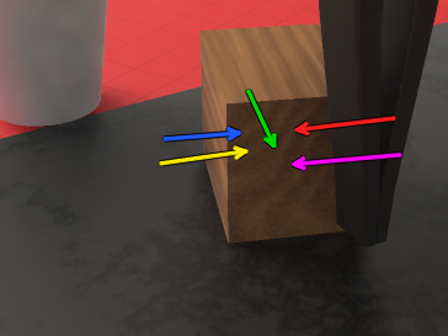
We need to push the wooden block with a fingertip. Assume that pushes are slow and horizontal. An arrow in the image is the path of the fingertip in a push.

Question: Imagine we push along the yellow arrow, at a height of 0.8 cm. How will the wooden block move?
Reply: It slides, and turns clockwise by about 30° (seen from above).
